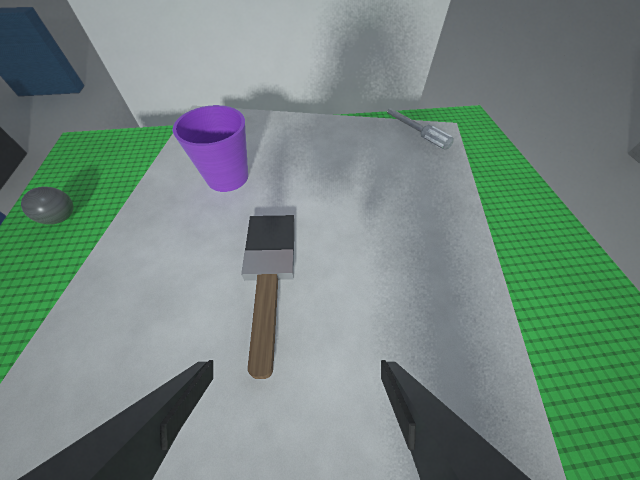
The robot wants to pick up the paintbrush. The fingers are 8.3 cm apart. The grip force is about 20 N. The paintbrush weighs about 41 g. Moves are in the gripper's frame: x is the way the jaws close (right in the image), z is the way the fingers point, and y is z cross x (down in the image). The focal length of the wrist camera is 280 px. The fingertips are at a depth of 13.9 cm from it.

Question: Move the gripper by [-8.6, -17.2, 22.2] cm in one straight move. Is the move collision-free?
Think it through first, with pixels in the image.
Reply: Path of the gripper's tip: [297, 369] to [240, 138]
Height above the table: 9.2 cm to 3.2 cm
After 21.7 cm, a finger hits the cup at [206, 161].
Answer: No

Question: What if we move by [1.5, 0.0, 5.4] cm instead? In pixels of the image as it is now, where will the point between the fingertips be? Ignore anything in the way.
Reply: [325, 326]

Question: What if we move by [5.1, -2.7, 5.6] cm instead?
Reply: [377, 287]
